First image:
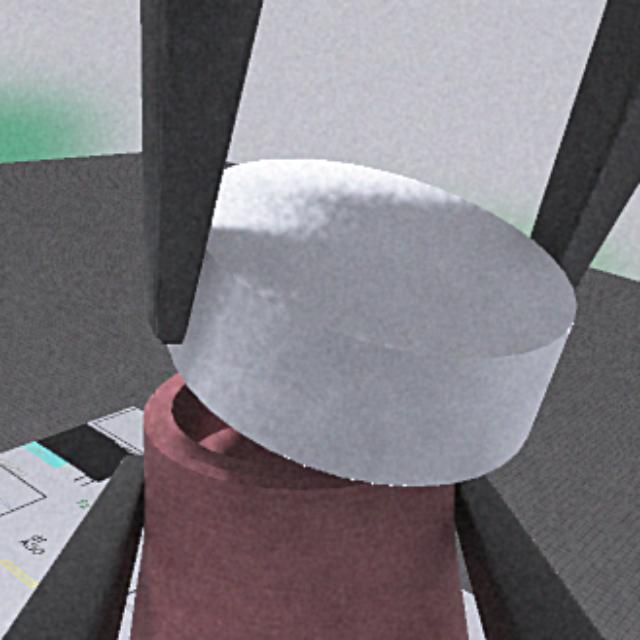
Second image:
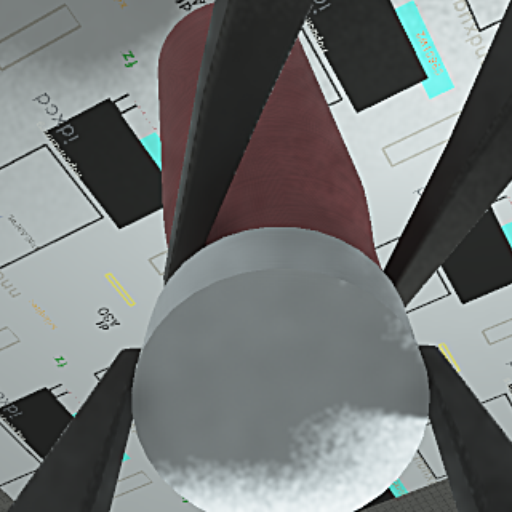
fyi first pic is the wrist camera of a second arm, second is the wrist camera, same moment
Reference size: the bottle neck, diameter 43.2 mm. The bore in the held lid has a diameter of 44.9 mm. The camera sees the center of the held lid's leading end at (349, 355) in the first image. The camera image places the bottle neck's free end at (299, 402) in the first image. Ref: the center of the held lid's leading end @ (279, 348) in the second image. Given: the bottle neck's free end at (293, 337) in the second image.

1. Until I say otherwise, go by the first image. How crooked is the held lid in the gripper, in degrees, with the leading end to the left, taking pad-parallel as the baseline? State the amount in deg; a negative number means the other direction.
0

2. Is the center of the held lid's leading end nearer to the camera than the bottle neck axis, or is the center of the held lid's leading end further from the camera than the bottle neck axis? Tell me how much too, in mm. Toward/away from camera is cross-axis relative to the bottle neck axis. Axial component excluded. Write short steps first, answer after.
The first image: leading end at (349, 355), bottle neck at (299, 402)
The second image: leading end at (279, 348), bottle neck at (293, 337)
Let g be the gap along the axis, d the offset away from the first image's camera, and s the offset to the right in the first image
s ≈ 6.7 mm
In the first image it looks 6.0 mm out along the axis: 0.91 g + 0.42 d - 0.01 s = 6.0
In the second image it looks -3.1 mm across the axis (right is positive): -0.57 d - 0.82 s = -3.1
Solving: g = 8.6 mm, d = -4.2 mm
=> Nearer, 4.2 mm

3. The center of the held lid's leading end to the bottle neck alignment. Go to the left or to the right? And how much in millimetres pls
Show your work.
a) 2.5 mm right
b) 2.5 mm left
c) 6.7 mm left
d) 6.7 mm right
Leading end at (349, 355), bottle neck at (299, 402)
Gap along the axis ≈ 8.7 mm
Pushed straight on, it lands at (348, 416)
Its miss has a component of 49.2 px to the right
Scale that way ≈ 7.32 px/mm
Offset = 49.2 / 7.32 = 6.7 mm
=> c

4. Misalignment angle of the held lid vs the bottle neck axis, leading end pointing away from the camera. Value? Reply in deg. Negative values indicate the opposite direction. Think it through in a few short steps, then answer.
If it were straight, the held lid would be seen about 68° from end-on
It's seen about 58° from end-on
Its rear end leans 68 - 58 = 10° nearer to the camera, so its leading end points further from the camera
=> 10
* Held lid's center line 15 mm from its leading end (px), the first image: (378, 257)
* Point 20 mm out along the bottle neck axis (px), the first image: (299, 263)
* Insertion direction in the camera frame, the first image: [0.00, 0.98, 0.20]
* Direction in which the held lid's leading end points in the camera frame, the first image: [-0.22, 0.90, 0.38]
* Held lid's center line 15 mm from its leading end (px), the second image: (280, 396)
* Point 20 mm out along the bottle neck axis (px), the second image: (312, 419)
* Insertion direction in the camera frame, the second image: [-0.14, -0.50, 0.85]
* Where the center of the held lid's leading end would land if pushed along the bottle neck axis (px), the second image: (272, 315)

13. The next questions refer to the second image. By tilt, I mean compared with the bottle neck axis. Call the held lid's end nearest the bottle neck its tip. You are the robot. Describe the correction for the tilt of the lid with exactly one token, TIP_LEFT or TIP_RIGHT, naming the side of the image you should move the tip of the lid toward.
TIP_LEFT

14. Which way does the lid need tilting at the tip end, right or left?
Left

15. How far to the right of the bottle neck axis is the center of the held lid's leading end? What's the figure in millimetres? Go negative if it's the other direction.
-3.2
